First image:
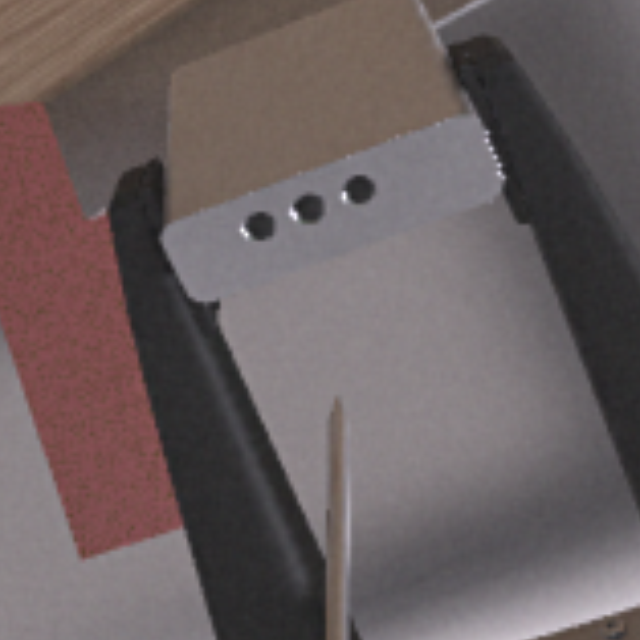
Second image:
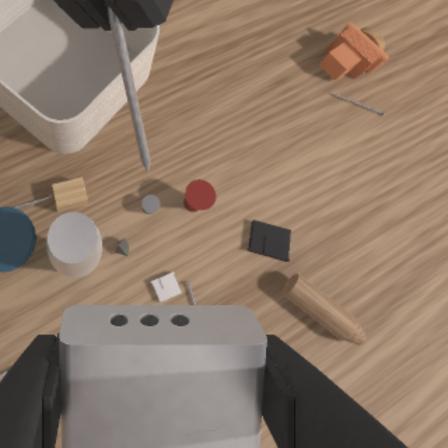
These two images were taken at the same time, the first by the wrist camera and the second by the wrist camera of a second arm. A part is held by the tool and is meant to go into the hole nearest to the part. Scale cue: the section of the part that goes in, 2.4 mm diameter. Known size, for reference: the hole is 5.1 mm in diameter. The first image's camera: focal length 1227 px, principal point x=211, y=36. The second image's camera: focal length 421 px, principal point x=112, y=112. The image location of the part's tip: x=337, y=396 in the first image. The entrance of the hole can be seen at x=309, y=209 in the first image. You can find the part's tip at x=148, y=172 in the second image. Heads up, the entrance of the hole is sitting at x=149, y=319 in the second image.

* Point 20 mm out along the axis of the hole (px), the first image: x=321, y=277
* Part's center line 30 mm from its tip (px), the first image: x=336, y=637
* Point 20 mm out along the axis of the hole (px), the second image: x=150, y=251
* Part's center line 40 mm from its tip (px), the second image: x=115, y=19
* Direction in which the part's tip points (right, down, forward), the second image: [0.21, 0.88, 0.43]
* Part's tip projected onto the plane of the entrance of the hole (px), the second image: x=146, y=325
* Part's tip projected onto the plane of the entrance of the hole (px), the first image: x=309, y=225
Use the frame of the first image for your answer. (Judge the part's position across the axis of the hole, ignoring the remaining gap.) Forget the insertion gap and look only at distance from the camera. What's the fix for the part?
Move it toward the camera.
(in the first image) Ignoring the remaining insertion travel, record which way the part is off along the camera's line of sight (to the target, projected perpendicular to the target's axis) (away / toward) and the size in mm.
Away, 2.9 mm
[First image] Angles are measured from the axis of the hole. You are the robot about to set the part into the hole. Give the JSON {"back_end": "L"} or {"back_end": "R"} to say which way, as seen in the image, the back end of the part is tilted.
{"back_end": "L"}
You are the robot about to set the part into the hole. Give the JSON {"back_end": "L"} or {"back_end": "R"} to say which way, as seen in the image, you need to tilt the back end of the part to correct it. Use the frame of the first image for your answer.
{"back_end": "R"}
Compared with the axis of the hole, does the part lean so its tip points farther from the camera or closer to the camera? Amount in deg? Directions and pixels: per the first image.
Closer, 19°
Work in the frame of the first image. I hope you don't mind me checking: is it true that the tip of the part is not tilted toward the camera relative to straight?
No
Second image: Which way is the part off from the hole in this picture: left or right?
left
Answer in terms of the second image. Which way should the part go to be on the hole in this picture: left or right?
right
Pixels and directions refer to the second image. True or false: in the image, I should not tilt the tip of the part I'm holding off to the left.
False
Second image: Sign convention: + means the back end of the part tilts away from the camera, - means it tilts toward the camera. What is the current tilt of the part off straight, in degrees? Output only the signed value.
-18
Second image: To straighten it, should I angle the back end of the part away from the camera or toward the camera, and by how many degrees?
Away from the camera, 18 degrees
